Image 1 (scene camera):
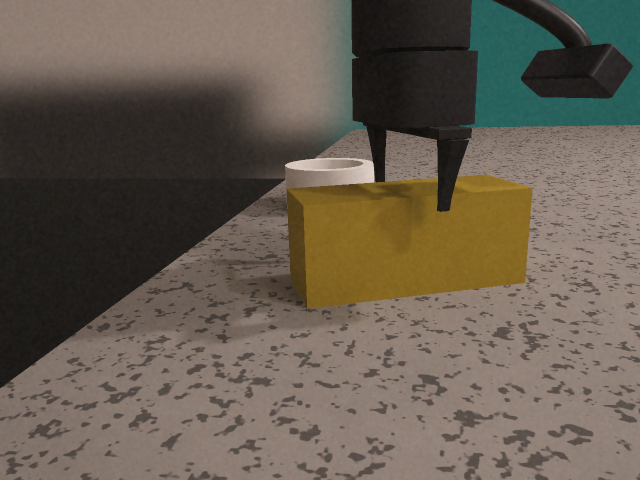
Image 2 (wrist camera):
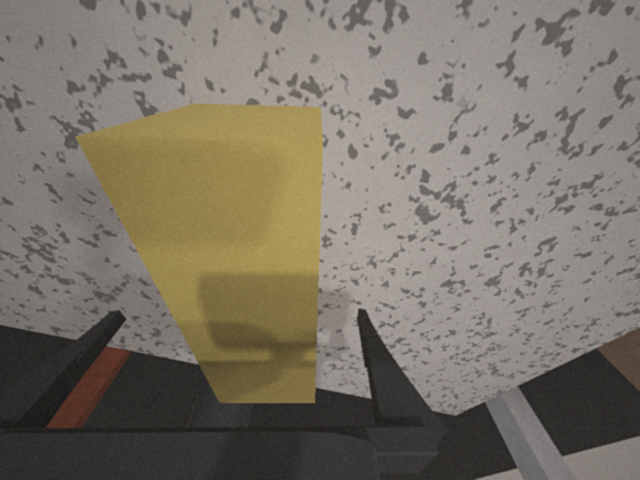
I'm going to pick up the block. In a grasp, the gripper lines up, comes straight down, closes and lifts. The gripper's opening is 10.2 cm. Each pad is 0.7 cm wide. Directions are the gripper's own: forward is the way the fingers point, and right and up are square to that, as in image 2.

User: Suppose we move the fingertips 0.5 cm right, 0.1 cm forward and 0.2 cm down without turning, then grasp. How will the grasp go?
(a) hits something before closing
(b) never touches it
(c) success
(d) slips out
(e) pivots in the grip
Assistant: c

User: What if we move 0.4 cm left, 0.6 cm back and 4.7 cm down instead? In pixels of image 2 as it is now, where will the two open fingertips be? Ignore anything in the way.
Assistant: (151, 379) and (344, 378)

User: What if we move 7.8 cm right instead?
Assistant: (302, 313) and (535, 312)
